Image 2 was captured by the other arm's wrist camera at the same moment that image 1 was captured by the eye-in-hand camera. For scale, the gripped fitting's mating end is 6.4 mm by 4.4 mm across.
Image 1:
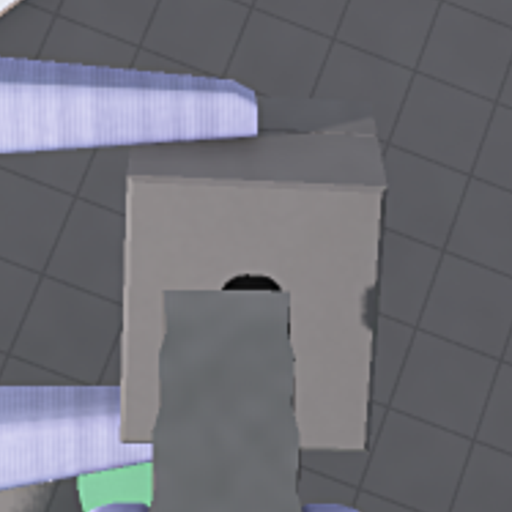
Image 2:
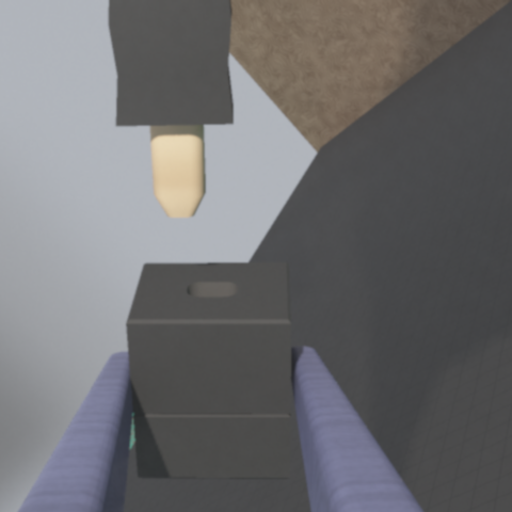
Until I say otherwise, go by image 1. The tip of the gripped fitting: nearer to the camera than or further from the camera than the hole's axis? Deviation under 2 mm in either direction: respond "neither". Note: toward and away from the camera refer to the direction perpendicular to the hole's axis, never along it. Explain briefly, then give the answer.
Image 1: tip at (226, 325), hole at (251, 318)
Image 2: tip at (181, 214), hole at (212, 289)
Let g be the gap along the axis, d the offset away from image 1's camera, and s the offset to the right in image 1
s ≈ -1.7 mm
In image 1 it looks 0.4 mm out along the axis: 0.34 g + 0.94 d + 0.01 s = 0.4
In image 2 it looks 9.5 mm out along the axis: 0.91 g - 0.01 d + 0.42 s = 9.5
Solving: g = 11.2 mm, d = -3.6 mm
=> Nearer

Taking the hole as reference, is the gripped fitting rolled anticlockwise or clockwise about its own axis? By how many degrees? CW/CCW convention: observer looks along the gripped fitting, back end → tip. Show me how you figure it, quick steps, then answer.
Across its tip, its midline runs from (209, 325) to (244, 325)
Matched to the hole, that would run from (209, 324) to (244, 326)
So it's rolled about 2° anticlockwise
=> Anticlockwise, 2°
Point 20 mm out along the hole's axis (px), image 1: (253, 424)
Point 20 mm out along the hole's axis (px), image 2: (207, 141)
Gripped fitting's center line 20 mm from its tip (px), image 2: (173, 51)
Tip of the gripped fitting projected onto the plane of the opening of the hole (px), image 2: (184, 295)
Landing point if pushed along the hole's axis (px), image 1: (227, 271)
